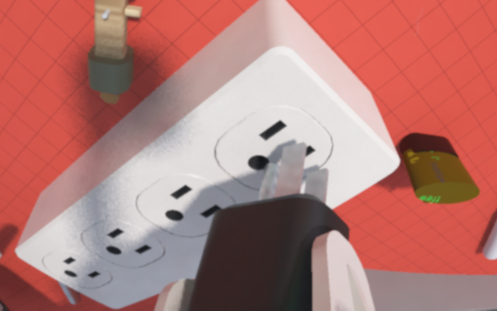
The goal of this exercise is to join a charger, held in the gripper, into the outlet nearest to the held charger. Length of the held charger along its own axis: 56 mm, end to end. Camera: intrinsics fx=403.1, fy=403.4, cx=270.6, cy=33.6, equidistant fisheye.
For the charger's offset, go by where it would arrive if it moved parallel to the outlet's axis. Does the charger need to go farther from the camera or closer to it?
Closer to the camera, by 2 mm.
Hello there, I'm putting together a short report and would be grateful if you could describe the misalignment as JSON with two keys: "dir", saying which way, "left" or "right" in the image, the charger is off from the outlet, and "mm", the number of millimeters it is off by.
{"dir": "right", "mm": 4}
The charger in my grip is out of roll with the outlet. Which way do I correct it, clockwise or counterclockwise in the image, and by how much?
Counterclockwise, by 9°.
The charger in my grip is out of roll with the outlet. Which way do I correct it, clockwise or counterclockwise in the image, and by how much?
Counterclockwise, by 9°.
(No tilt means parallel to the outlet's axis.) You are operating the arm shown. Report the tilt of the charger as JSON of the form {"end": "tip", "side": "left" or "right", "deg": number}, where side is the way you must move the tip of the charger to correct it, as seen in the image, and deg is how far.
{"end": "tip", "side": "left", "deg": 13}
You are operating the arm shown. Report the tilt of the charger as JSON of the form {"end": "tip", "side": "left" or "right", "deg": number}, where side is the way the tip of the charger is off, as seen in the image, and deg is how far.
{"end": "tip", "side": "right", "deg": 13}
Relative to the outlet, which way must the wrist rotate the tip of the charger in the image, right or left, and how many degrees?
Left, 13 degrees
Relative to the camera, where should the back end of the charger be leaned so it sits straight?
Toward the camera
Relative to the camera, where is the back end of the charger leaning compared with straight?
Away from the camera
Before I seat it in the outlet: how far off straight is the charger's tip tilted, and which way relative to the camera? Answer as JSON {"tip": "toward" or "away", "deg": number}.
{"tip": "toward", "deg": 9}
